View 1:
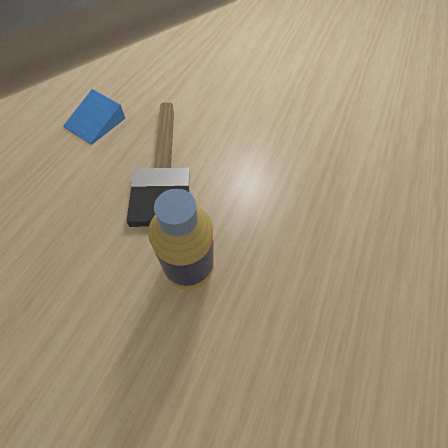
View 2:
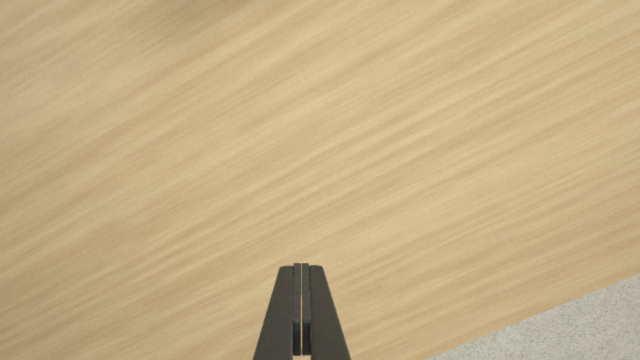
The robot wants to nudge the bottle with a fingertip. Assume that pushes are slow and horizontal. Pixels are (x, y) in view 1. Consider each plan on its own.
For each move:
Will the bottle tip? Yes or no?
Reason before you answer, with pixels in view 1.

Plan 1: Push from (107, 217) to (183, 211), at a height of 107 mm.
Center of mass: (184, 246)
The push is 107 mm up, and the edge of the base is 25 mm past the center of mass.
Tipping takes table friction over about 0.2, and most tables have more.
Answer: Yes

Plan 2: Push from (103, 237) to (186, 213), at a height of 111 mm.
Center of mass: (184, 246)
The push is 111 mm up, and the edge of the base is 25 mm past the center of mass.
Tipping takes table friction over about 0.2, and most tables have more.
Answer: Yes
